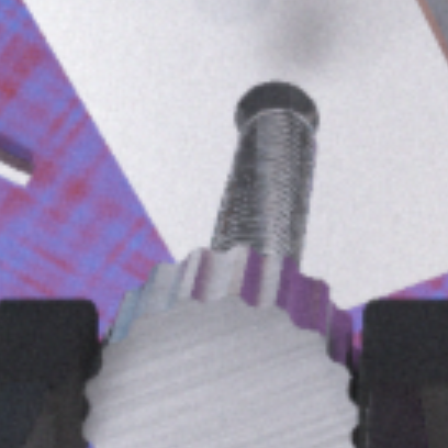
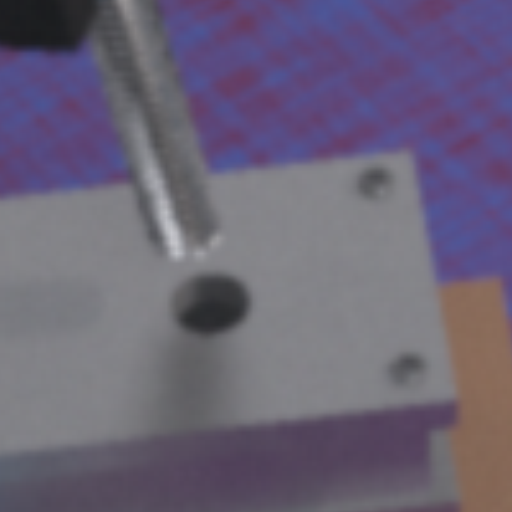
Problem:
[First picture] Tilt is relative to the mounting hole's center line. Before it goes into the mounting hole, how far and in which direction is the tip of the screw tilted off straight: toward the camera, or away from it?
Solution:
9° away from the camera
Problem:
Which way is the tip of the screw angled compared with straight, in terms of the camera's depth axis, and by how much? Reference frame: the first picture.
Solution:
Away from the camera, 9°
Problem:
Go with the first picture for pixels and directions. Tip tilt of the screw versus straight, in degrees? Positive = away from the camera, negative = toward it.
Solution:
+9°
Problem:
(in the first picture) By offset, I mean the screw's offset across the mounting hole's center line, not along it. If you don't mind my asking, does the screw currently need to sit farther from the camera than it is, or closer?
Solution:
farther
